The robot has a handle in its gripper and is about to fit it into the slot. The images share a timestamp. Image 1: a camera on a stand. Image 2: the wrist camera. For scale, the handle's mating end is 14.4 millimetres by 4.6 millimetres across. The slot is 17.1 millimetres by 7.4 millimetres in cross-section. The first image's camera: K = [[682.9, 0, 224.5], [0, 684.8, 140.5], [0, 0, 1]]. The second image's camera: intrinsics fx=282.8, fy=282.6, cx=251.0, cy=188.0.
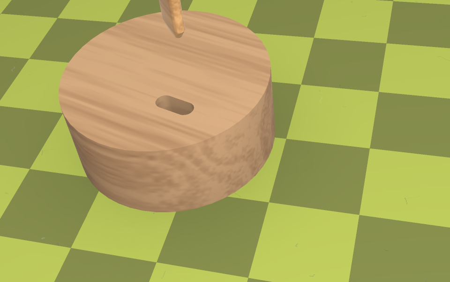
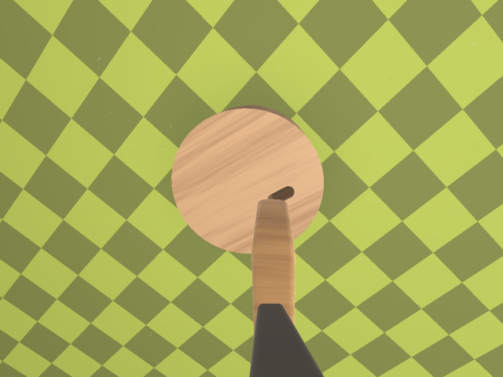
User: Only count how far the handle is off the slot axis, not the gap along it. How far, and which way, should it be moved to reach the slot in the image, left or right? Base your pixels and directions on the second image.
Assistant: 4.3 mm right

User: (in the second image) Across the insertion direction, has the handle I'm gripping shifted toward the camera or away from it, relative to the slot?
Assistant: It has shifted toward the camera.

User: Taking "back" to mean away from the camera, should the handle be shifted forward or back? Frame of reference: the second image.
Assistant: back

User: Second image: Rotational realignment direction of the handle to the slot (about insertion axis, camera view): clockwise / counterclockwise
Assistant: counterclockwise
